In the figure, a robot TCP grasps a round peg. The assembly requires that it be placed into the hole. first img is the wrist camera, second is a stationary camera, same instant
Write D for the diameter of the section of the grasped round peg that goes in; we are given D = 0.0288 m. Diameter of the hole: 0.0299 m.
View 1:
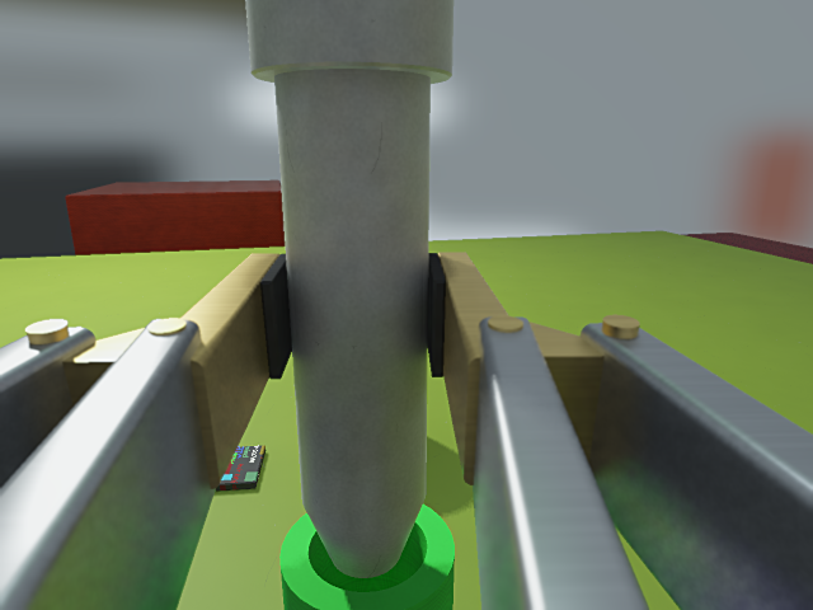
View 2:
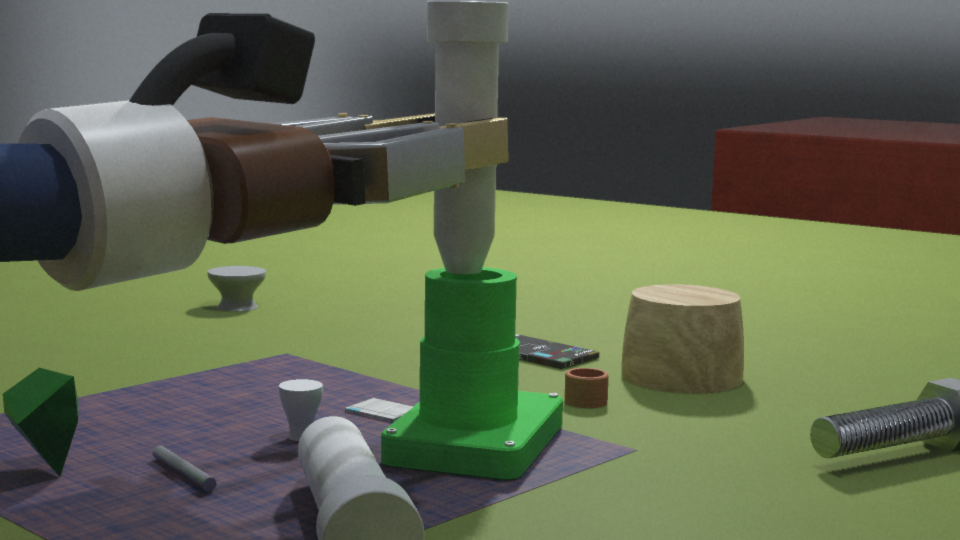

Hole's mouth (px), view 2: (471,274)
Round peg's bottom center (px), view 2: (463,271)
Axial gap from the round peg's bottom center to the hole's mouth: 2.3 mm
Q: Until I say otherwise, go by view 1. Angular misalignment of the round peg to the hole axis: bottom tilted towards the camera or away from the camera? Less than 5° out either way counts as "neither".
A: neither
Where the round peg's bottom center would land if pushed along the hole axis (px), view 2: (463,275)
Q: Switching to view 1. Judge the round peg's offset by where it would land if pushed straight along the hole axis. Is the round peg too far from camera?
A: No
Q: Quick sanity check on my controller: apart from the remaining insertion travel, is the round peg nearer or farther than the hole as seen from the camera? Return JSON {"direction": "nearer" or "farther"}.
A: {"direction": "nearer"}
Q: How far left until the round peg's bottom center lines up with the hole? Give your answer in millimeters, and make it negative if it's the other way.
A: -0.5
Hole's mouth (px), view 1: (368,545)
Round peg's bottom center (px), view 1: (366,551)
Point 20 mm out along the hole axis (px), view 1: (366,476)
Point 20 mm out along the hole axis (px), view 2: (471,232)
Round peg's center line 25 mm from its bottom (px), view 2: (464,218)
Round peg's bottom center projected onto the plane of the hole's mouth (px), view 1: (366,559)
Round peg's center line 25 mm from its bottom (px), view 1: (363,461)
